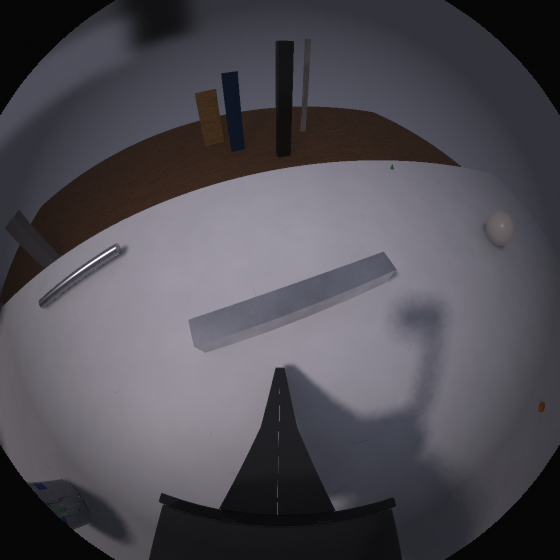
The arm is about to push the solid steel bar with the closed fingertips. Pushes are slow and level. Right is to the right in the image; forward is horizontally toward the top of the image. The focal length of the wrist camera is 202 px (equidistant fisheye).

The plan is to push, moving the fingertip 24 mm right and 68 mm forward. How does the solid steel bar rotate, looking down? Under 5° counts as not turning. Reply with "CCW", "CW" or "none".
none
